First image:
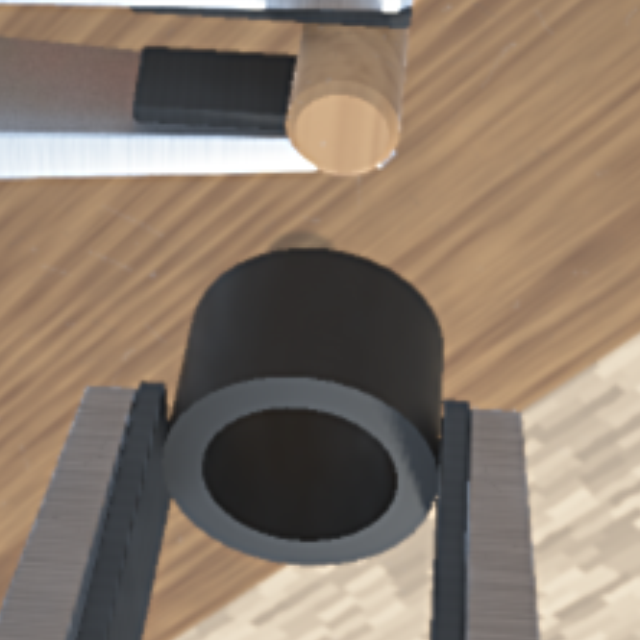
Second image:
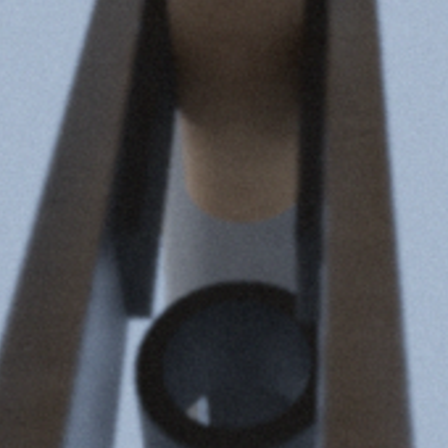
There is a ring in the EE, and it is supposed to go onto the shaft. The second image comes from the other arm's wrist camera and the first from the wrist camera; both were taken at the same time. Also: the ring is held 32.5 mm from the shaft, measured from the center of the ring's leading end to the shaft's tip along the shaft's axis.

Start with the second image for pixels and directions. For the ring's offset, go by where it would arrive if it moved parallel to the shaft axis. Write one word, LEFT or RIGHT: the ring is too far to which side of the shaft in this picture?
LEFT
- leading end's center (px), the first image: (317, 344)
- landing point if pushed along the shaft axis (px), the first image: (342, 152)
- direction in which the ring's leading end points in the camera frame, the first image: [0.08, -0.68, 0.73]
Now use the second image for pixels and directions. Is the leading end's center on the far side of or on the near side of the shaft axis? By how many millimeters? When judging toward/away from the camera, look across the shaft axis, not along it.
1 mm to the far side
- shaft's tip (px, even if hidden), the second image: (246, 183)
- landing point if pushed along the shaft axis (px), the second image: (224, 181)
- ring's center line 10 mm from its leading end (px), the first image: (307, 415)
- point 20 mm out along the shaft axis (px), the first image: (326, 246)
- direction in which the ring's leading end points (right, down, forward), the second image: [0.00, -0.79, -0.62]
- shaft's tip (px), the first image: (341, 134)
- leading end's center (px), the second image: (237, 362)
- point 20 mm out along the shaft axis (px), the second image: (253, 299)
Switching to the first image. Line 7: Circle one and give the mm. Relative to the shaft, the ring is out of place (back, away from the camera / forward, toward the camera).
Back, away from the camera, 2 mm
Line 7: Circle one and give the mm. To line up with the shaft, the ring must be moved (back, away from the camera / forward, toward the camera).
Forward, toward the camera, 2 mm
